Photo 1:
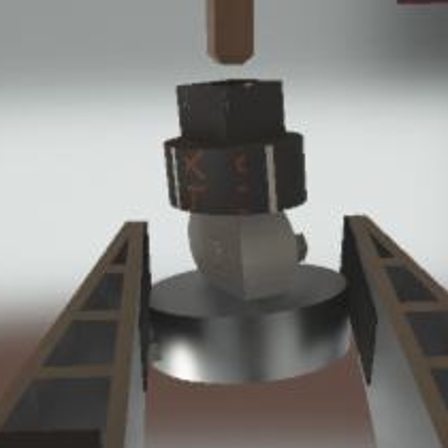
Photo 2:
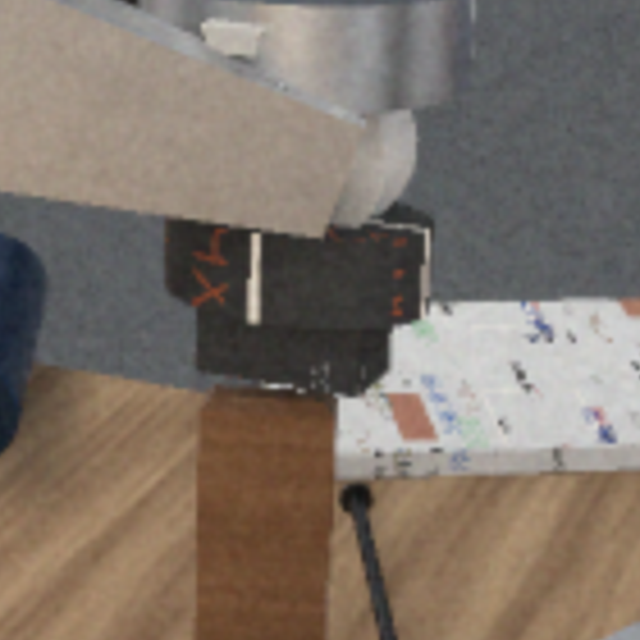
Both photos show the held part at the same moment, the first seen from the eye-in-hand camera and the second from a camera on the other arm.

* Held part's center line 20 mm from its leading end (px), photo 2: (298, 211)
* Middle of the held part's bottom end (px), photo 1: (226, 82)
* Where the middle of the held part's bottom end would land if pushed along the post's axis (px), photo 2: (291, 395)

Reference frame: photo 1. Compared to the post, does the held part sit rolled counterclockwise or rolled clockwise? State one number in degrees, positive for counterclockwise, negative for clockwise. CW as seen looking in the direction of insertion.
-18
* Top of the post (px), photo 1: (229, 63)
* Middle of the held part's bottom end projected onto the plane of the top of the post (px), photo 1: (226, 63)

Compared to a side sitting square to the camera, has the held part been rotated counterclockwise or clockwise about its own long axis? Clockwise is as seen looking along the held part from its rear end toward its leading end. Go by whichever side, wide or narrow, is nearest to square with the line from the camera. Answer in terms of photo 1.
Clockwise
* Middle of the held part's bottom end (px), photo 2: (292, 371)
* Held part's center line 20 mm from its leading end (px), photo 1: (236, 199)
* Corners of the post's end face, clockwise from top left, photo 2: (215, 384), (325, 391), (323, 401), (212, 394)

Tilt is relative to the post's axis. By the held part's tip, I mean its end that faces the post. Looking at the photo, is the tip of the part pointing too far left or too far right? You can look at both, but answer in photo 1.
It's pointing too far left.
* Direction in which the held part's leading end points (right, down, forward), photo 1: [-0.10, -0.95, -0.30]
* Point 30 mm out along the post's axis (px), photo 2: (275, 156)
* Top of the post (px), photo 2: (269, 393)

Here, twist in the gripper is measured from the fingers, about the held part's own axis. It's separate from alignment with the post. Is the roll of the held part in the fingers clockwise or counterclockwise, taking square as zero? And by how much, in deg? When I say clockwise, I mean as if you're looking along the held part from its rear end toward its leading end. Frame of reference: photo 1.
21° clockwise
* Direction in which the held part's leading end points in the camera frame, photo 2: [-0.02, 0.93, 0.37]
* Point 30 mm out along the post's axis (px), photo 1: (231, 241)

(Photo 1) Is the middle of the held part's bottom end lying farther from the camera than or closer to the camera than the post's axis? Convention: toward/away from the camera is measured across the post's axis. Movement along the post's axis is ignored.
Farther

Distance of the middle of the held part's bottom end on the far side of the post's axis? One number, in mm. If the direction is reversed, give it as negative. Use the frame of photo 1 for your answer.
3

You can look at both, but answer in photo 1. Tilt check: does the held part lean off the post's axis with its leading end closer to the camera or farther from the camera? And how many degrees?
0°
